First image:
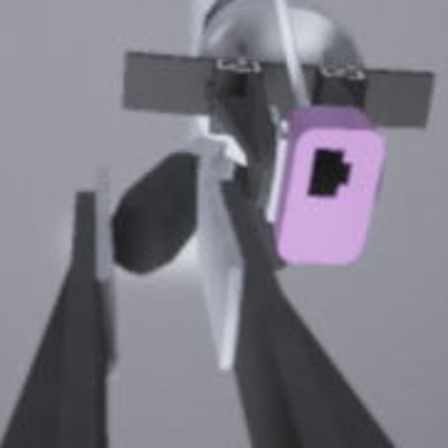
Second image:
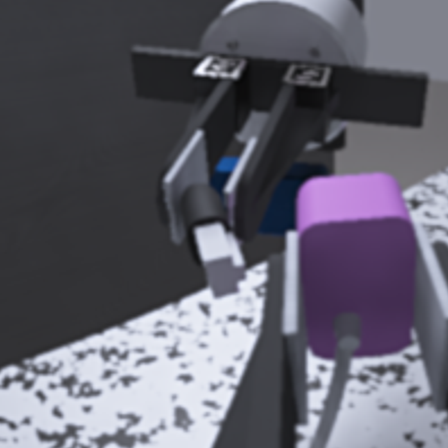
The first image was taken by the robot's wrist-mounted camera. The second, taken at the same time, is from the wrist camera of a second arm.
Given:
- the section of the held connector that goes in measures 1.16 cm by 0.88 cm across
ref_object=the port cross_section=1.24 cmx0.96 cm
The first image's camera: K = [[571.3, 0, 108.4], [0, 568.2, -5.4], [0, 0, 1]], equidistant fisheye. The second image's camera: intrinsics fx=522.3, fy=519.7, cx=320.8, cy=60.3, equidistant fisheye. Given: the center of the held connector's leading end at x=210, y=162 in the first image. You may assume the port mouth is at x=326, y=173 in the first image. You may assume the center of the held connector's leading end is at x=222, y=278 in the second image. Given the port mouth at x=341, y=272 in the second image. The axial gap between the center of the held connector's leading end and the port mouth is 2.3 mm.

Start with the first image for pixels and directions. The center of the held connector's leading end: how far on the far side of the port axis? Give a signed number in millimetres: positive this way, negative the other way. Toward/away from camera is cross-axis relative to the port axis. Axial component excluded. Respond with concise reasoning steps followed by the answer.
Leading end at x=210, y=162, port at x=326, y=173
Gap along the axis ≈ 2.3 mm
Pushed straight in, it lands at x=210, y=158
Its miss has a component of 43.7 px toward the camera
Scale that way ≈ 4.0 px/mm
Offset = 43.7 / 4.0 = 10.9 mm
Answer: -10.9
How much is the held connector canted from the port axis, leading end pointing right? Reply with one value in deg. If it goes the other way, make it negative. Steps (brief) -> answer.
Leading end at x=210, y=162
30 mm back along its center line: x=155, y=220
If it were straight, that would be at x=208, y=229
The difference has a component of 50.8 px left
At about 5.78 px/mm, that's 50.8 / 5.78 = 8.8 mm
Its back end leans asin(8.8 / 30) = 17° that way, so its leading end points right
Answer: 17
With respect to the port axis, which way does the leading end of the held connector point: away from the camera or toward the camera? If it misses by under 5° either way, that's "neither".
away
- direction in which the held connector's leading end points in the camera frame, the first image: [0.47, -0.09, 0.88]
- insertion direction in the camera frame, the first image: [0.17, -0.11, 0.98]
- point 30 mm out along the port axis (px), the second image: x=333, y=205
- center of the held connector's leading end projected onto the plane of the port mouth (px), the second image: x=221, y=284
